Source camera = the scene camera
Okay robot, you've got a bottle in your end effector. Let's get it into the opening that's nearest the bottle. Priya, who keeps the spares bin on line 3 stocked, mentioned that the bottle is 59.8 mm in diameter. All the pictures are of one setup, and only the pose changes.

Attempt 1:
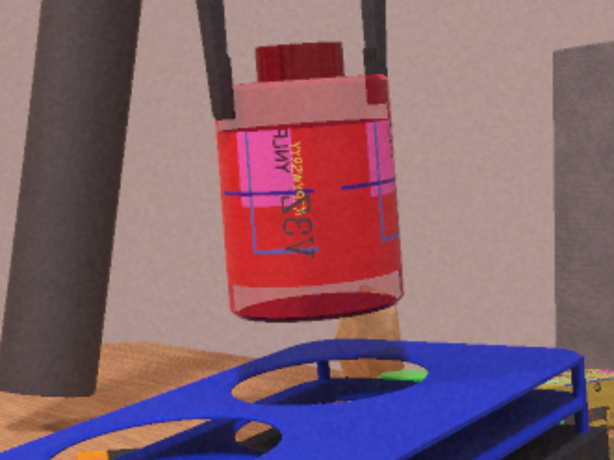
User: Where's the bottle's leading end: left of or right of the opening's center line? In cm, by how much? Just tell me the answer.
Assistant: left, 0.21 cm

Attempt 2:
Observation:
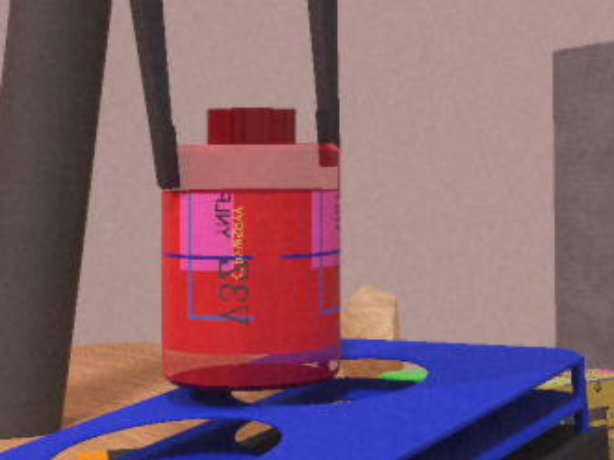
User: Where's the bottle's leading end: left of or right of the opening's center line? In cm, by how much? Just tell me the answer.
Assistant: left, 2.61 cm

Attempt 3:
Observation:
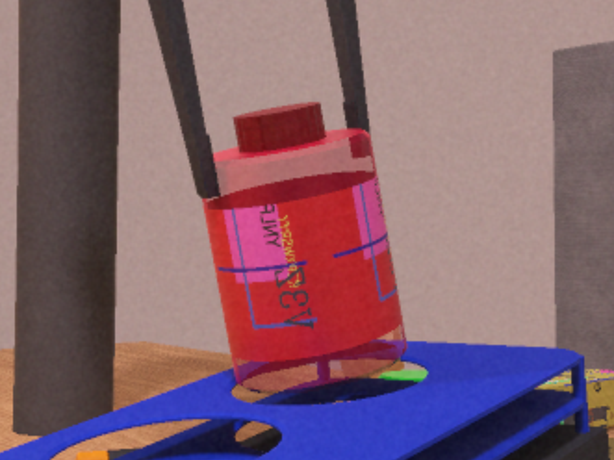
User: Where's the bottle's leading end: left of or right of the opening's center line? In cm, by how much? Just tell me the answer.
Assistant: left, 0.20 cm

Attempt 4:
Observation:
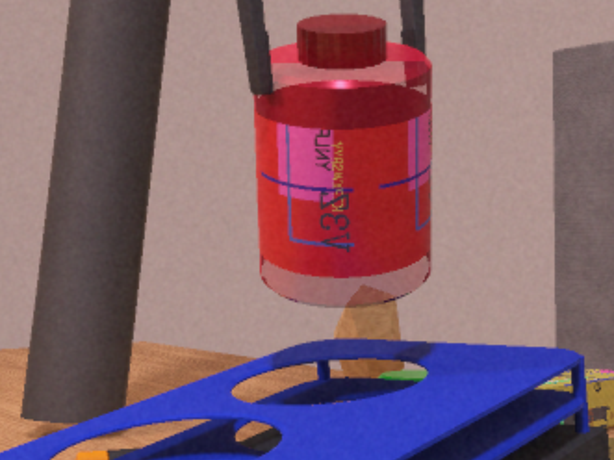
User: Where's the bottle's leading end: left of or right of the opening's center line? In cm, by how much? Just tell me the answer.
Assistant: right, 0.86 cm

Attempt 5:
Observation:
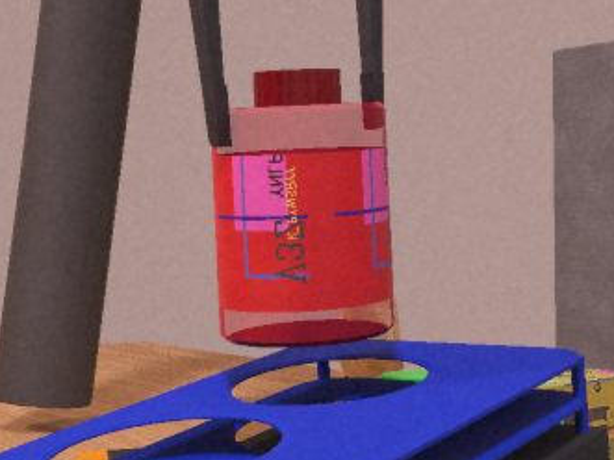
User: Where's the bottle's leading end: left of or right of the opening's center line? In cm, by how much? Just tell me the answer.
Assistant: left, 0.60 cm

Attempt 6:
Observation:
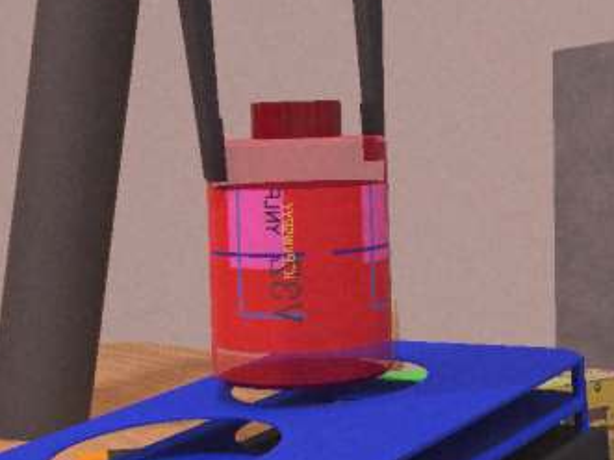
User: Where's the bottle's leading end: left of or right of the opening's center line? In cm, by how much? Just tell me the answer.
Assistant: left, 0.86 cm

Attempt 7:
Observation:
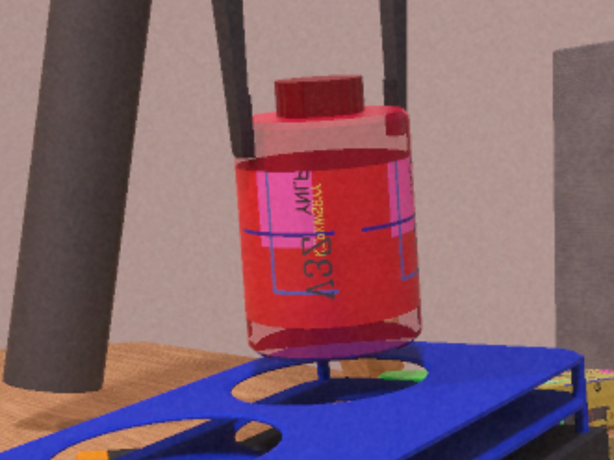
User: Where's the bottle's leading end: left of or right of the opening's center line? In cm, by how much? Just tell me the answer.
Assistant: right, 0.31 cm

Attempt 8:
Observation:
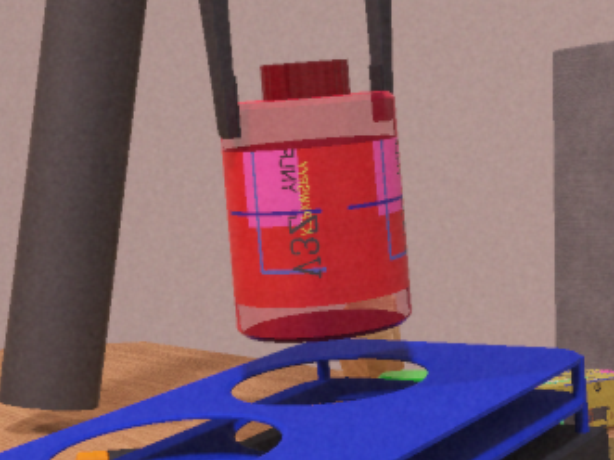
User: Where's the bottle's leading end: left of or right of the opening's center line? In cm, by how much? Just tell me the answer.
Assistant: 0.00 cm
